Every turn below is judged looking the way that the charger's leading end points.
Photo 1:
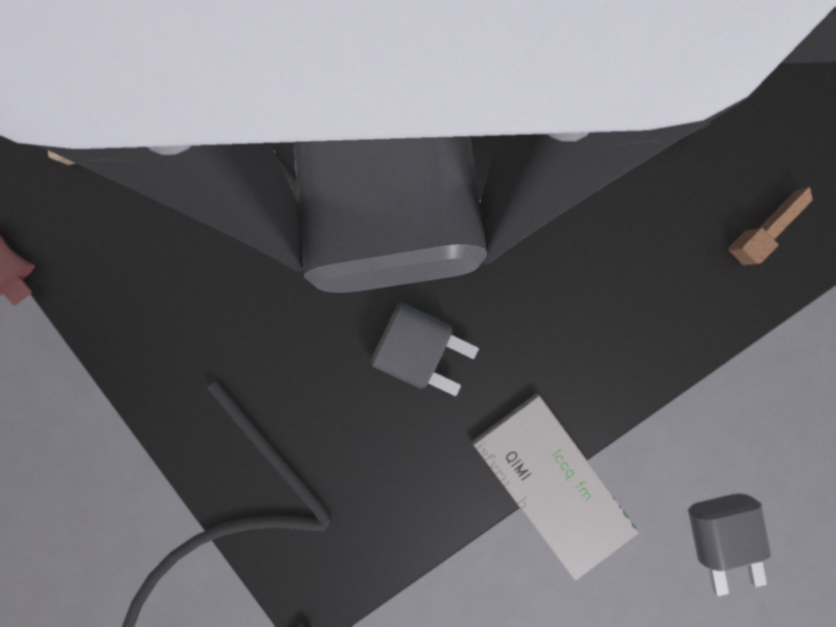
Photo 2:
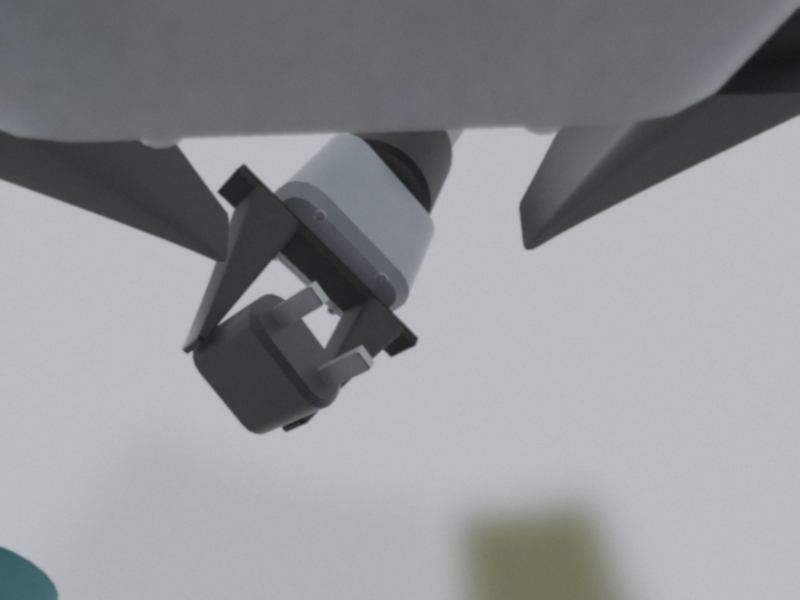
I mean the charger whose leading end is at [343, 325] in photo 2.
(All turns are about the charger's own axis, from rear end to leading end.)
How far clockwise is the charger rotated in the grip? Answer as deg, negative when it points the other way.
-12

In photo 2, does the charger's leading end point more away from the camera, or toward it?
toward

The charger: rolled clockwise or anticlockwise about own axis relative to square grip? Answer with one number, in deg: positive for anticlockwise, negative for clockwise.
12
